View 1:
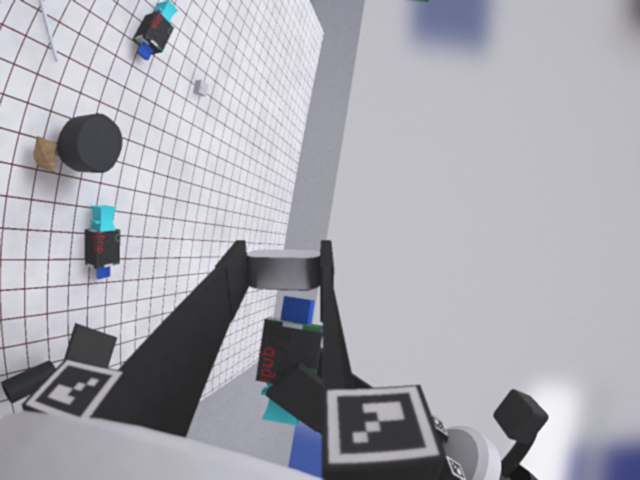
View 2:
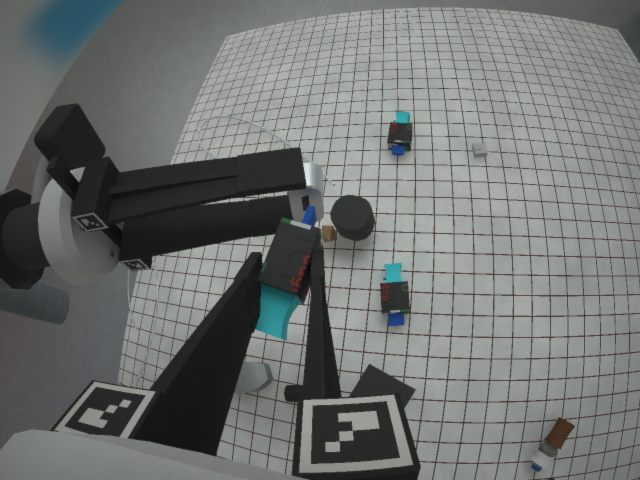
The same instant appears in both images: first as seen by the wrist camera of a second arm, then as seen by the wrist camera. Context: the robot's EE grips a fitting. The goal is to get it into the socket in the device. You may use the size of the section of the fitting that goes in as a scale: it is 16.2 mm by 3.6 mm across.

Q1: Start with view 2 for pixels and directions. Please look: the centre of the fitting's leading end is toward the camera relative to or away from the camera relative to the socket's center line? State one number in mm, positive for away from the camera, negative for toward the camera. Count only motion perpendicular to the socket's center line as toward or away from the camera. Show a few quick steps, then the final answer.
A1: View 2: tip at (312, 212), socket at (305, 204)
View 1: tip at (299, 297), socket at (289, 285)
Let g be the gap along the axis, d the offset away from view 2's camera, and s the offset to the right in view 2
s ≈ 3.4 mm
In view 2 it looks 4.1 mm out along the axis: 0.83 g + 0.56 d - 0.01 s = 4.1
In view 1 it looks 4.5 mm across the axis (right is positive): -1.0 d + 0.08 s = 4.5
Solving: g = 7.8 mm, d = -4.2 mm
Answer: -4.2
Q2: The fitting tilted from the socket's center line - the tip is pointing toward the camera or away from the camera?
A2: Toward
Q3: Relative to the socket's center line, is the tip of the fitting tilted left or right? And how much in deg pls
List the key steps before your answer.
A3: Tip at (312, 212)
50 mm back along its center line: (277, 305)
If it were straight, that would be at (314, 307)
The difference has a component of 37.4 px left
At about 2.19 px/mm, that's 37.4 / 2.19 = 17.1 mm
Its tail end leans asin(17.1 / 50) = 20° that way, so its tip points right
Answer: Right, 20 degrees
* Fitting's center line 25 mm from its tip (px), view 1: (291, 346)
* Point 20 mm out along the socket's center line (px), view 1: (290, 322)
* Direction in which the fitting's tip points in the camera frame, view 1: [0.15, -0.97, 0.19]
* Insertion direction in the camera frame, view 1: [0.01, -0.99, -0.16]
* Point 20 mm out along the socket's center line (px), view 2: (305, 237)
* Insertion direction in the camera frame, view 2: [-0.03, -0.88, 0.47]
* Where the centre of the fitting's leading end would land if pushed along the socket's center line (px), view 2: (312, 199)
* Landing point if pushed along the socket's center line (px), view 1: (298, 283)
